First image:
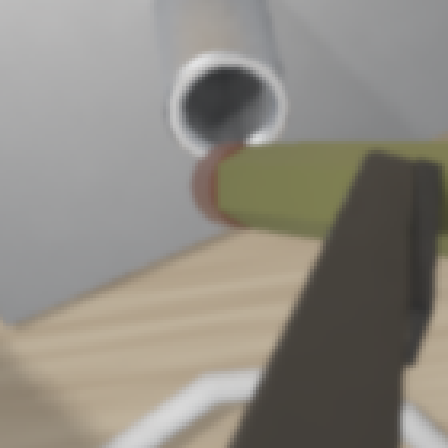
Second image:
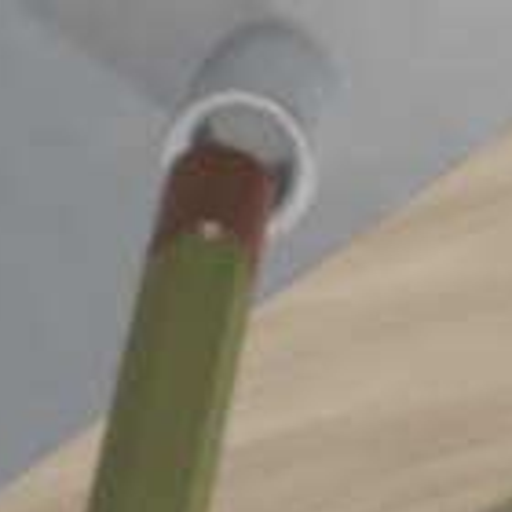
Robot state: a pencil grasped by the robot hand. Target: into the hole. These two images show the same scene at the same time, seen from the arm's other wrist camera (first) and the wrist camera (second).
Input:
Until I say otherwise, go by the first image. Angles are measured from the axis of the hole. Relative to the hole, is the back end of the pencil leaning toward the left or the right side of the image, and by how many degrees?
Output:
Toward the right side, 12 degrees

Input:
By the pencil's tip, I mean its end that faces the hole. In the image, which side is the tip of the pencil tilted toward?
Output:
Left

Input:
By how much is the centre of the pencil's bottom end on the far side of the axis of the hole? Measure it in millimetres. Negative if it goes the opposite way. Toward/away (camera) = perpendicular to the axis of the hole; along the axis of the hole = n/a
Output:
2.1

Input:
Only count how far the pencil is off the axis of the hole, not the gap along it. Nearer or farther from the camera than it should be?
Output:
farther

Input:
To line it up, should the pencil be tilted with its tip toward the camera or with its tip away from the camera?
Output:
Tilt it 24° with its tip toward the camera.

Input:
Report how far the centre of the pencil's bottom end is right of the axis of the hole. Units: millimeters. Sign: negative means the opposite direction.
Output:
-1.0
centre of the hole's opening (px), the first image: [227, 109]
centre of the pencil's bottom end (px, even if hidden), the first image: [230, 184]
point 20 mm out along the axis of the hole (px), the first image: [243, 196]
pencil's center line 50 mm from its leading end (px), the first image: [363, 193]
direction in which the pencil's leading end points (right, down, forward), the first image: [-0.34, 0.05, 0.94]
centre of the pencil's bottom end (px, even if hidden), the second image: [221, 178]
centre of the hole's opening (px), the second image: [236, 168]
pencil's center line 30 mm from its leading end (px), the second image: [159, 458]
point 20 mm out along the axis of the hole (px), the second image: [208, 230]
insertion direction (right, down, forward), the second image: [0.15, -0.46, 0.88]
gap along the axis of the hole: 13.2 mm
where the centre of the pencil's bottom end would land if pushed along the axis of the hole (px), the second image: [238, 140]
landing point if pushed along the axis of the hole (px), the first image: [221, 128]
